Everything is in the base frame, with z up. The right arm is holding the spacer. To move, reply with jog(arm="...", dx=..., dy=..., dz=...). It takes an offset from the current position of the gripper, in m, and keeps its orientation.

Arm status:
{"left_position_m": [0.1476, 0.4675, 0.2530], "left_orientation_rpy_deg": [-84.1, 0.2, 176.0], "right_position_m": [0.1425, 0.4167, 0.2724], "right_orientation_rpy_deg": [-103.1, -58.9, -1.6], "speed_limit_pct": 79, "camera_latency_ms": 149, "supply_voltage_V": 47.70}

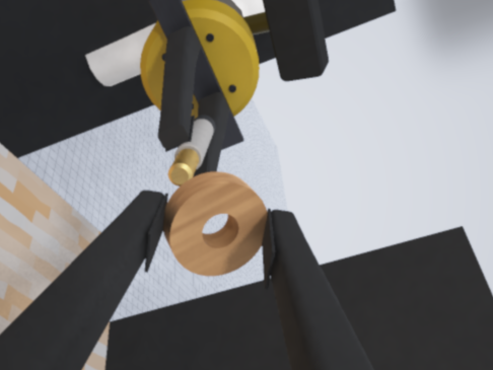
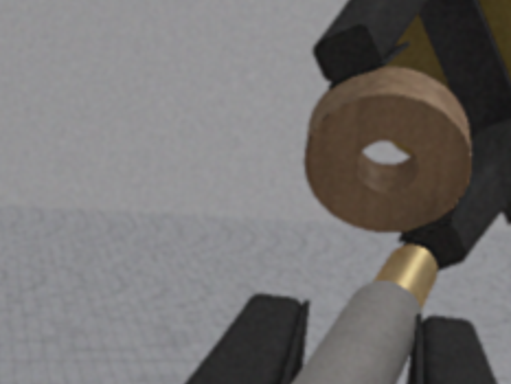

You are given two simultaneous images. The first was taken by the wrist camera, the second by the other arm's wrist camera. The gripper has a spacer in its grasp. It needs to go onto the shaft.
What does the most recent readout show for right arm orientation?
[-103.1, -58.9, -1.6]
